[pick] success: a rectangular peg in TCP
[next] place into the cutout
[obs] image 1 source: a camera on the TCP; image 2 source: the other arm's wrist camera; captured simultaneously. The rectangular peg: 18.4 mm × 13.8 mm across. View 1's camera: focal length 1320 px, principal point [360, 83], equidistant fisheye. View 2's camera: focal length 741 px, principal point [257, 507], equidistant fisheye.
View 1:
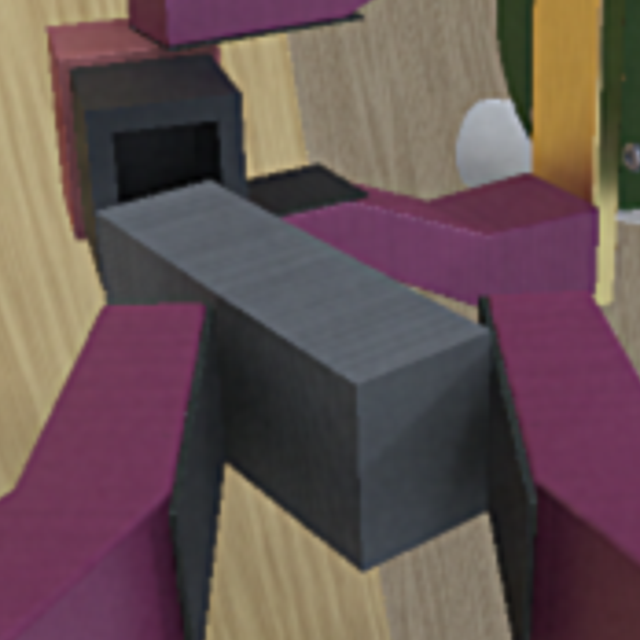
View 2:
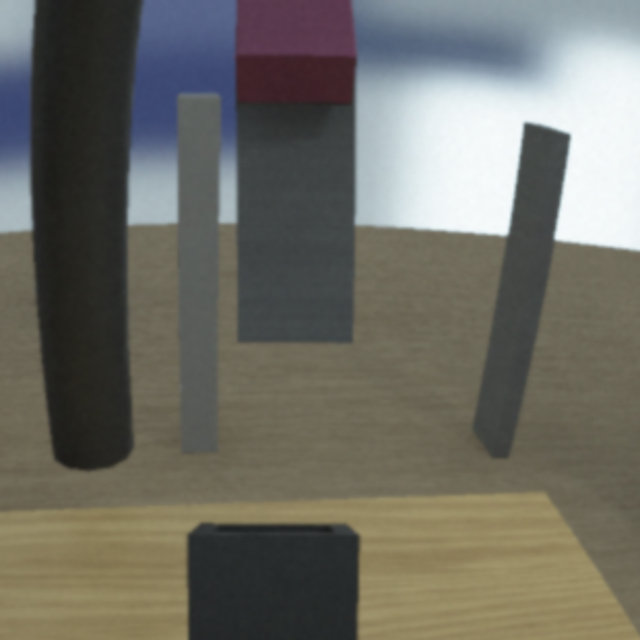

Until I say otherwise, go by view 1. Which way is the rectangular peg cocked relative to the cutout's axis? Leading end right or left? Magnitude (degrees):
Left, 18°
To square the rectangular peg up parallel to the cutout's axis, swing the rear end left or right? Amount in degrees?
Left, 18°
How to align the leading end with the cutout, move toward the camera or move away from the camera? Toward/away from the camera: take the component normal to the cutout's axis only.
Away
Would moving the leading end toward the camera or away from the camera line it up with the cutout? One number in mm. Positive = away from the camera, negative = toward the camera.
+5
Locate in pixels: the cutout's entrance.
[170, 193]
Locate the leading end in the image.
[161, 274]
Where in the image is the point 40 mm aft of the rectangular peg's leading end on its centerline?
[391, 430]
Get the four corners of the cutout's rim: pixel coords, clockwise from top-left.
[112, 132], [218, 120], [227, 251], [124, 265]
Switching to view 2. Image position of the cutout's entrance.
[273, 528]
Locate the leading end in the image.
[294, 335]
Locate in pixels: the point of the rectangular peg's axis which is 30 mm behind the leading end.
[295, 157]
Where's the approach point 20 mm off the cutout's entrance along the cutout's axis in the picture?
[273, 402]
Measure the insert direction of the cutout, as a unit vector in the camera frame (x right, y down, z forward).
[0.00, 1.00, 0.06]
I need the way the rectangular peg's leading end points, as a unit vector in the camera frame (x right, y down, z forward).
[0.00, 0.92, 0.39]
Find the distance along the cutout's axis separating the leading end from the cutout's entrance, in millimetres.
32 mm
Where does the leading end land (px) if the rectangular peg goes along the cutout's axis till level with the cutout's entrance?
[293, 525]
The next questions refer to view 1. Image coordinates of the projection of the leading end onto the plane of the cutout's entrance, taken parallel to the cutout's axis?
[120, 175]
